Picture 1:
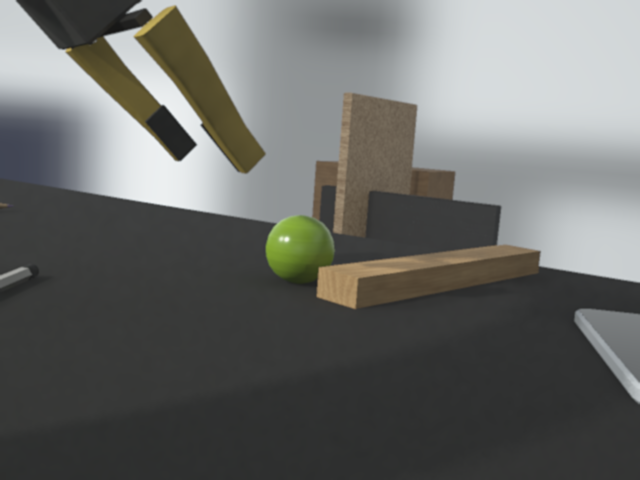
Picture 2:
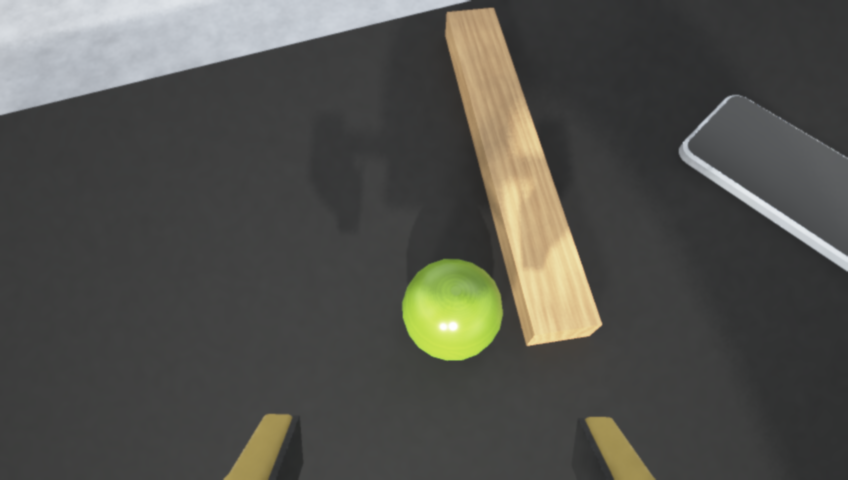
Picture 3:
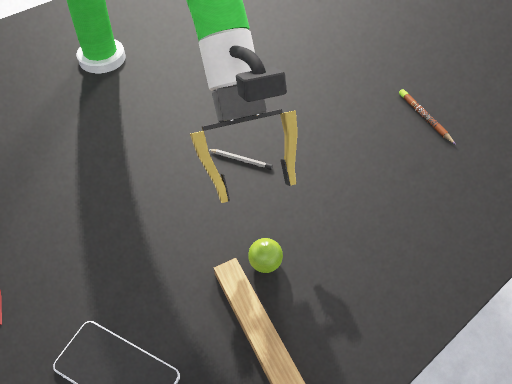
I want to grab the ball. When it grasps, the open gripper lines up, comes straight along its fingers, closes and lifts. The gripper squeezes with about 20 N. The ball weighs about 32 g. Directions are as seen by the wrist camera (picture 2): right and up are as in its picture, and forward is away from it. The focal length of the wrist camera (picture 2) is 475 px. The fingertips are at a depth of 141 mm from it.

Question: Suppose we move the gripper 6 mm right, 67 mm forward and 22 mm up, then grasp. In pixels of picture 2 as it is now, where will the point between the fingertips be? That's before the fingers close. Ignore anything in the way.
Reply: (448, 326)

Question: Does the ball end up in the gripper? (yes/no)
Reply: no

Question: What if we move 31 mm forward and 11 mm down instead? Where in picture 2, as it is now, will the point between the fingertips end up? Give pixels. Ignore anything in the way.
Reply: (434, 434)

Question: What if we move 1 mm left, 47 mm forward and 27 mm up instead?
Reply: (431, 321)

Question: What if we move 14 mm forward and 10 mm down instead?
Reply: (437, 453)
